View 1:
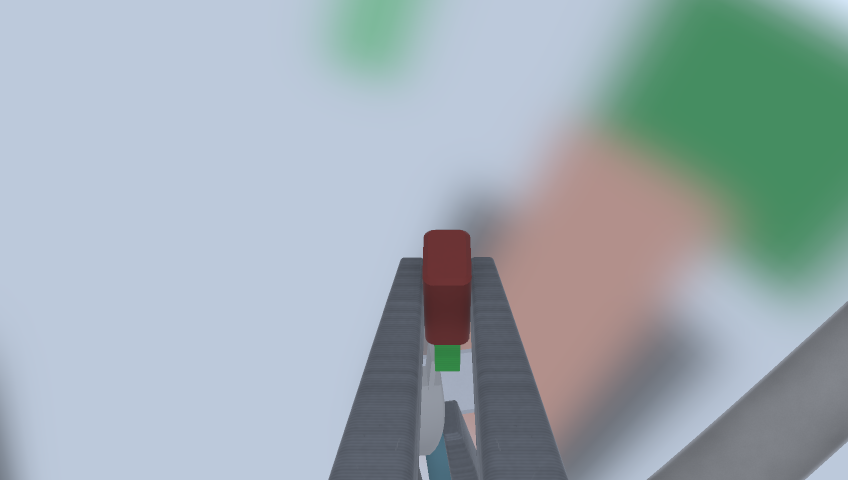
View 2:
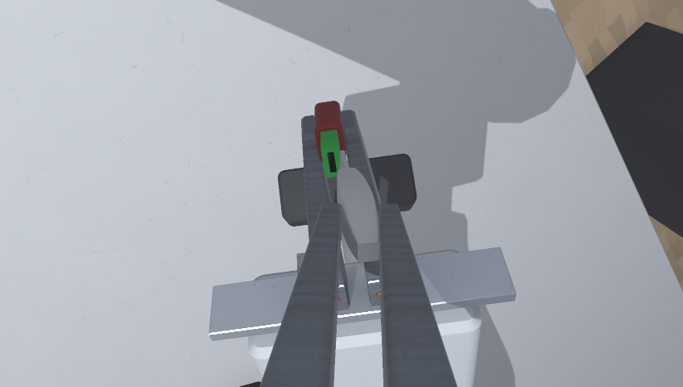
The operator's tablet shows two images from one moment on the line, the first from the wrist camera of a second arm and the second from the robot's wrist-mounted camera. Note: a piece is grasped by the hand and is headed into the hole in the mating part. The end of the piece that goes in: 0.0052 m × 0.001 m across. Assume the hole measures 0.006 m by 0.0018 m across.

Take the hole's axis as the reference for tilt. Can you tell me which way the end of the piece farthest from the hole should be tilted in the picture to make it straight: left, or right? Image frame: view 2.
Left
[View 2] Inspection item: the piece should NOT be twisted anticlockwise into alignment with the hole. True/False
False
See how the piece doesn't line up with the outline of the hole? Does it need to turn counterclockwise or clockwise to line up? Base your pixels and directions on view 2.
counterclockwise
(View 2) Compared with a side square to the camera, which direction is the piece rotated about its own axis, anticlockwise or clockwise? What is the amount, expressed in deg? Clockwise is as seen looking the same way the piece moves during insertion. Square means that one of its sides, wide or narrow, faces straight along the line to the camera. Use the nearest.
13° clockwise
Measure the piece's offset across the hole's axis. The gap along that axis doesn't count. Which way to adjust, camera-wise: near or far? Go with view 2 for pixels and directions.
Far.
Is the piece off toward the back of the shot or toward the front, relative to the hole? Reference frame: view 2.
Toward the front
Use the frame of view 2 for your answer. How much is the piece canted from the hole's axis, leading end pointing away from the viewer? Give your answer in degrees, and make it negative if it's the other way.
0
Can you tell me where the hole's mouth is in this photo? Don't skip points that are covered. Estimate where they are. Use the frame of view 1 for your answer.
(447, 351)
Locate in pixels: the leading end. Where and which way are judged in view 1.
(432, 350)
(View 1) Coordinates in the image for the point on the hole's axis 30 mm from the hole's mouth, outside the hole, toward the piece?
(447, 429)
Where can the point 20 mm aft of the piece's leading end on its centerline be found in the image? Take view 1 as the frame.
(426, 404)
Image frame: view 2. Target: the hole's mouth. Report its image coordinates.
(331, 162)
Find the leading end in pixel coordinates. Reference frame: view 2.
(342, 159)
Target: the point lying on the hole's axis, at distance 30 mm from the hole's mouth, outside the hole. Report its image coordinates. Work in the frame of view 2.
(336, 229)
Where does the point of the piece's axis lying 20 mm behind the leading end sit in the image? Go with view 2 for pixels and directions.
(354, 201)
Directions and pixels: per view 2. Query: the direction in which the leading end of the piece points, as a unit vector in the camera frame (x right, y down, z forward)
[-0.13, -0.51, 0.85]
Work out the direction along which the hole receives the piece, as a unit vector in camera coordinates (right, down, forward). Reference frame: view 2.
[-0.05, -0.52, 0.85]
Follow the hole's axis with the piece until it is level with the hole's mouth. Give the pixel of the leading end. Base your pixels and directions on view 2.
(341, 155)
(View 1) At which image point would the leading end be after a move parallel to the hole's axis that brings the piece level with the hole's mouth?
(432, 343)
